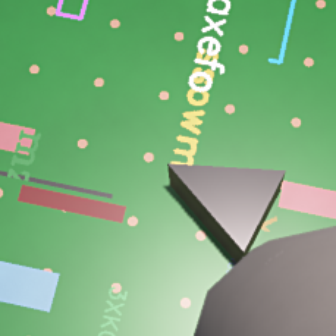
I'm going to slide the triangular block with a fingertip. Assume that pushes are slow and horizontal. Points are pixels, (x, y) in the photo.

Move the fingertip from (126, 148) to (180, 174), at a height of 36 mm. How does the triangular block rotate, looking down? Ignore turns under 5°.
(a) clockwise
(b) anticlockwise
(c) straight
c
